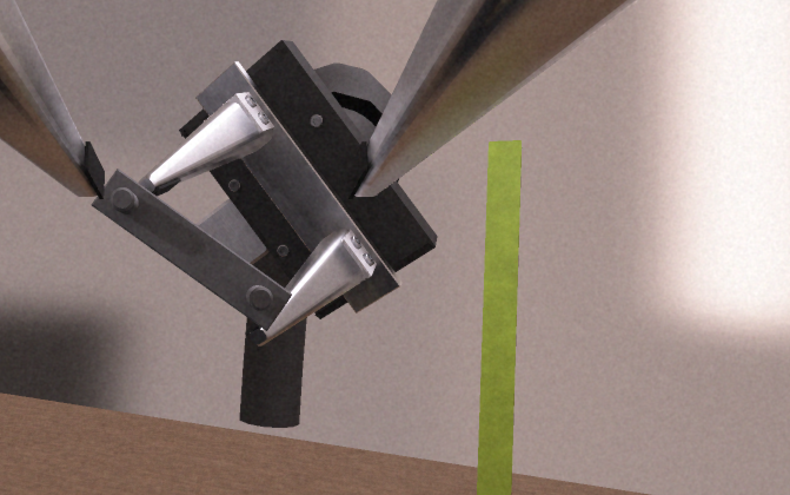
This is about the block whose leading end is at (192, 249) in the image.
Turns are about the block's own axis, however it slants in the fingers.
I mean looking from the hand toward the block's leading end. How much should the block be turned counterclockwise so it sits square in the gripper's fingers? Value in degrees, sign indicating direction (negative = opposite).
18

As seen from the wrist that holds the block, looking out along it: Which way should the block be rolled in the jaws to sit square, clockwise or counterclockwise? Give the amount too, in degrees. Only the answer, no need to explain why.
Counterclockwise, 18 degrees
